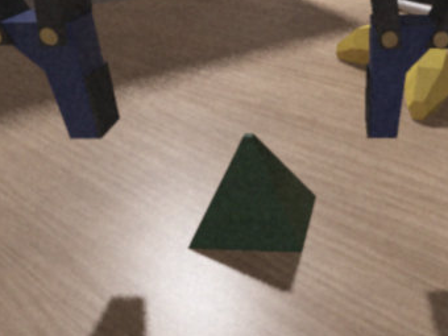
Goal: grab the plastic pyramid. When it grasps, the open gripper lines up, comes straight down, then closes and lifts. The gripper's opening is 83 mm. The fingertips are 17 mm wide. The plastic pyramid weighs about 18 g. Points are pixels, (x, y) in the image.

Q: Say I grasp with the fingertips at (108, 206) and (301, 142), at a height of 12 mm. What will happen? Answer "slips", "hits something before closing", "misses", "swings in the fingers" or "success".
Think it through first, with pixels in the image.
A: Way in: clear.
The fingers overlap it by 3 mm from their tips.
They meet a corner or a slope.
That's too steep for friction to hold.
Answer: slips
